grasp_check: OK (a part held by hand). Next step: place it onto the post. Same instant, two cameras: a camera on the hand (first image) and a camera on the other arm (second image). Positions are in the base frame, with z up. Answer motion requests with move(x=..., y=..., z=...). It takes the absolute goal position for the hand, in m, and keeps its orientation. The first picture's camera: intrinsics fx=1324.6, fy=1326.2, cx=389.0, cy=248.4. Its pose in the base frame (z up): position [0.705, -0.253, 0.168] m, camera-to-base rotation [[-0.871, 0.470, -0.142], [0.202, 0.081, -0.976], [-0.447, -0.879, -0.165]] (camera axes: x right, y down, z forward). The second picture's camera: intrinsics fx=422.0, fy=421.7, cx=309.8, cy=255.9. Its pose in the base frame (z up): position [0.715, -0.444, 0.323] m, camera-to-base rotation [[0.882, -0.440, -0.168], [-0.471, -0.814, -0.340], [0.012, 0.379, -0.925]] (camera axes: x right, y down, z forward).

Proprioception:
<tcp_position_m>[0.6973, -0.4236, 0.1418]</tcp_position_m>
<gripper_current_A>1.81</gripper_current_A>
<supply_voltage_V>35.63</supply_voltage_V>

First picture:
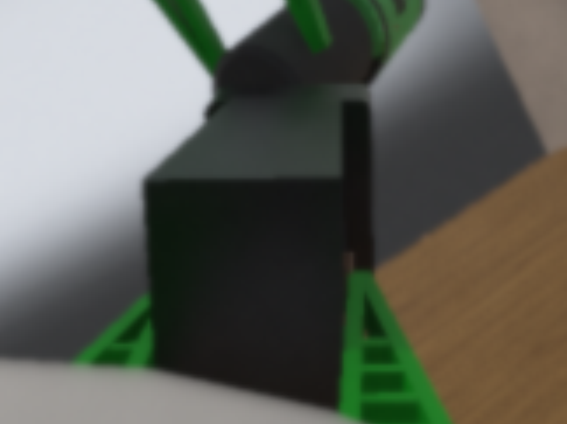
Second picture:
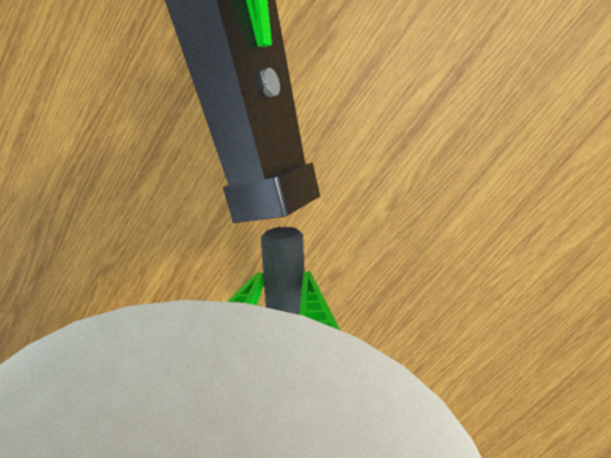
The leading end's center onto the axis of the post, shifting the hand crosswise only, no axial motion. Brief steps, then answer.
Now at [0.6973, -0.4236, 0.1418]
Move by [0.0021, 0.0002, 0.0130]
x: 0.6973 + 0.0021 = 0.6994
y: -0.4236 + 0.0002 = -0.4234
z: 0.1418 + 0.0130 = 0.1548
Answer: move(x=0.6994, y=-0.4234, z=0.1548)
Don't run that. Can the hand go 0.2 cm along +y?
move(x=0.6973, y=-0.4216, z=0.1418)
